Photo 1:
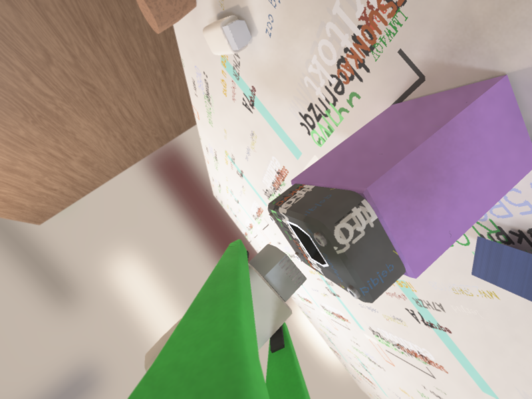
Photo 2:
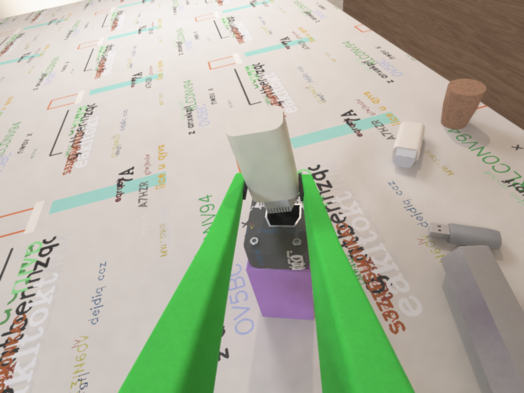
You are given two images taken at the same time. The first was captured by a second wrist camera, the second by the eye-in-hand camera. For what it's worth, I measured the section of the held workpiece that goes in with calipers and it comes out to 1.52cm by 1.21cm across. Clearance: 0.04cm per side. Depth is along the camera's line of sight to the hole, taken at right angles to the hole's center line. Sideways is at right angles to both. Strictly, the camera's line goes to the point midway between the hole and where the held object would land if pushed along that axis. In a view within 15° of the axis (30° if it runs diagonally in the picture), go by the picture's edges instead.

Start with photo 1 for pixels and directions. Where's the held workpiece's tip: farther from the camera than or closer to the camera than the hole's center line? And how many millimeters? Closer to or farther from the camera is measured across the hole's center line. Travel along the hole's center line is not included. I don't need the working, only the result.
1 mm farther
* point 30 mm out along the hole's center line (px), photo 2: [276, 170]
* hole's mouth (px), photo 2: [283, 214]
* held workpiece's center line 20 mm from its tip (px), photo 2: [270, 173]
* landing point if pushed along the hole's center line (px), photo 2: [281, 213]
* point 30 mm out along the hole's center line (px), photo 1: [234, 306]
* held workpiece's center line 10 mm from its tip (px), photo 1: [267, 285]
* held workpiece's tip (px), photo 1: [289, 262]
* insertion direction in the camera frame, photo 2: [0.14, 0.68, 0.72]

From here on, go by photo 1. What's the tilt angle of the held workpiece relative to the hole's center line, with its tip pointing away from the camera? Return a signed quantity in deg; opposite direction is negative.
1

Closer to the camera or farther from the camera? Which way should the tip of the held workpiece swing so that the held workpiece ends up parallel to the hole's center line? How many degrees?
1° closer
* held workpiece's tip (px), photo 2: [279, 202]
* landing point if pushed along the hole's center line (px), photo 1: [308, 246]

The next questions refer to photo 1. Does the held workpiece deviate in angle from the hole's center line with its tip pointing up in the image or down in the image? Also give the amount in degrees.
6° up

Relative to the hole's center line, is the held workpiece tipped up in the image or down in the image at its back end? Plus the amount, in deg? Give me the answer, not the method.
6° down

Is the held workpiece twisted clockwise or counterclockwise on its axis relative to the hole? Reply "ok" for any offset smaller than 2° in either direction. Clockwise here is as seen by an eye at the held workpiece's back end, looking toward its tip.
counterclockwise
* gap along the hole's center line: 8 mm
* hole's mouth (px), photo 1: [308, 245]
